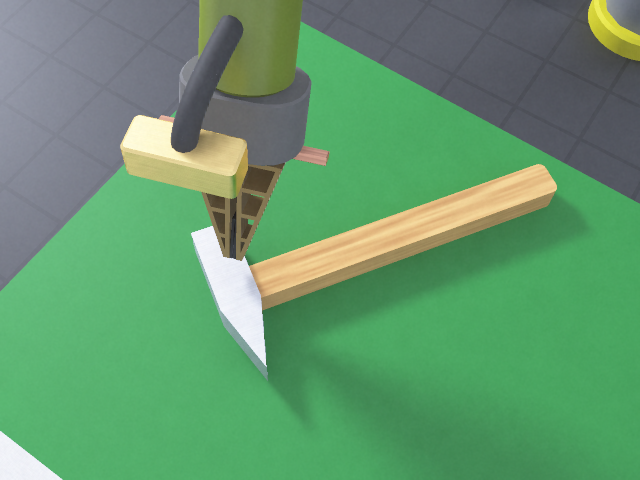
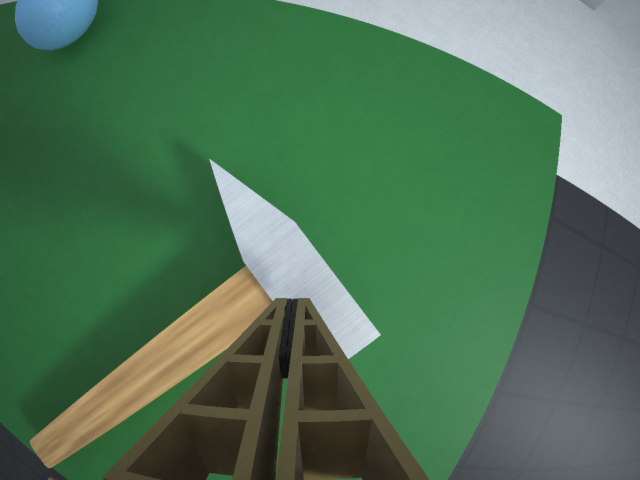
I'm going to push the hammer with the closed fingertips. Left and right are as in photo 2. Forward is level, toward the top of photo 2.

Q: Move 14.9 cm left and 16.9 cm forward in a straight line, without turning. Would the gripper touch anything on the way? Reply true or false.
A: false
